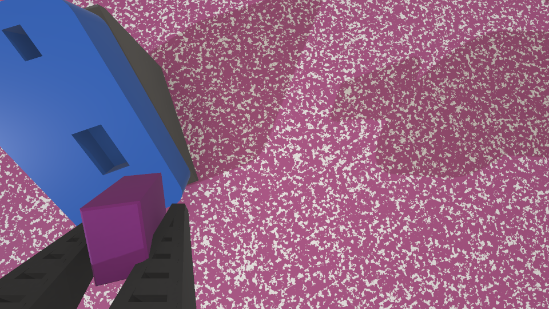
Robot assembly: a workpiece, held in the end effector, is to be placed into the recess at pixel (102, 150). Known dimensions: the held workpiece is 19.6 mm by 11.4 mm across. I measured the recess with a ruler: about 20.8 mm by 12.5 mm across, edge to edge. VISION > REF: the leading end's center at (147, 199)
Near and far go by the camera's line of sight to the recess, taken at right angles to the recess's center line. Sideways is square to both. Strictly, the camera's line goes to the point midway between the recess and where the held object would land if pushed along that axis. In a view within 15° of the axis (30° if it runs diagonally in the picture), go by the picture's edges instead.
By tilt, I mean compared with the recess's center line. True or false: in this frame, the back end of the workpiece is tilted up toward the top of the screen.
True
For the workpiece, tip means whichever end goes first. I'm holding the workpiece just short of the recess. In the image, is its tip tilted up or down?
Down
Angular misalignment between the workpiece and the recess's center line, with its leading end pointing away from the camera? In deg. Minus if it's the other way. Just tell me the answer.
13
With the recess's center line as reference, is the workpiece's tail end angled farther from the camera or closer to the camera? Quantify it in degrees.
13° closer
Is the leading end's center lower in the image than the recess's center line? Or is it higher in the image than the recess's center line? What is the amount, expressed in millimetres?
24.5 mm lower
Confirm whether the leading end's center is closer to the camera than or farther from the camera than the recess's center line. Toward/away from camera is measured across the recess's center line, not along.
closer
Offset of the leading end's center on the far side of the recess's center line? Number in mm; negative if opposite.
-12.8
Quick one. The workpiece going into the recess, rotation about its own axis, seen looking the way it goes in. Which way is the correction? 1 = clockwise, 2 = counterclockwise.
2
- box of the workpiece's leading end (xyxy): [126, 173, 165, 225]
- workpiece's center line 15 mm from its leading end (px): (134, 218)
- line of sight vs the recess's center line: 34°
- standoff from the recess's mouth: 27.2 mm
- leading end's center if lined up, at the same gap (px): (52, 179)
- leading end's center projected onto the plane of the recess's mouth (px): (168, 169)
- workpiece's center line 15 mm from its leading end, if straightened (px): (128, 227)
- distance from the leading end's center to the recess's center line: 27.6 mm
